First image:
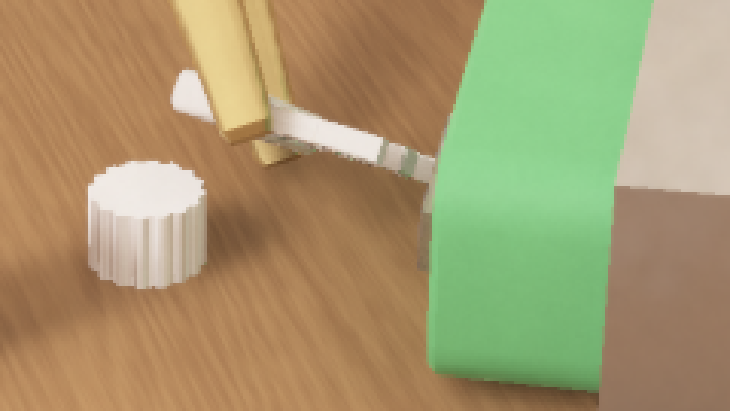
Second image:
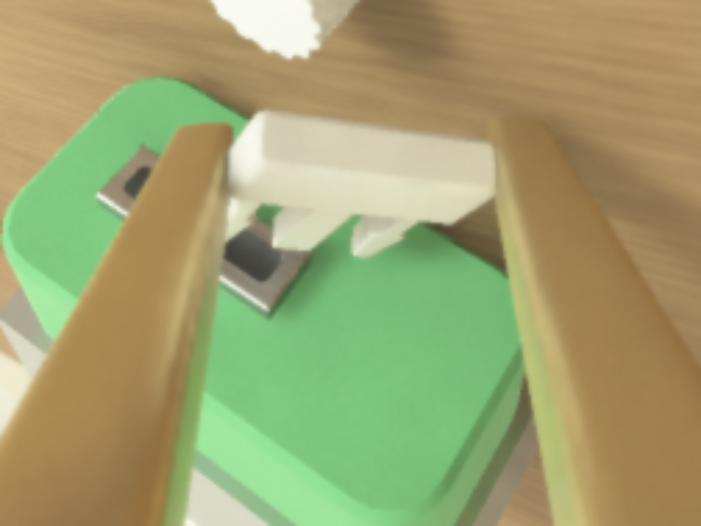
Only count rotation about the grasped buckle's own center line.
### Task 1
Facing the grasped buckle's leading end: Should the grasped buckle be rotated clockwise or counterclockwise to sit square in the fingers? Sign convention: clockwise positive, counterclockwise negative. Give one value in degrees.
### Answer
2.2
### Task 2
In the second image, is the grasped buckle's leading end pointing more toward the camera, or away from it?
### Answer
Away
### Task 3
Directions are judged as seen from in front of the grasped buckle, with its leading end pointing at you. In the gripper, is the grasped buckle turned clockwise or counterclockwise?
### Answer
Counterclockwise
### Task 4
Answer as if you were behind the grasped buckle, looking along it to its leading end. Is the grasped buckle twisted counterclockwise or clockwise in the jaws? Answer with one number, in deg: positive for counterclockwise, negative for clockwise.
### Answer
-2.2
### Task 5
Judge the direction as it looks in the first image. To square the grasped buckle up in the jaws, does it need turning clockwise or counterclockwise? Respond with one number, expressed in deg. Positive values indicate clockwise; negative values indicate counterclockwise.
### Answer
2.2
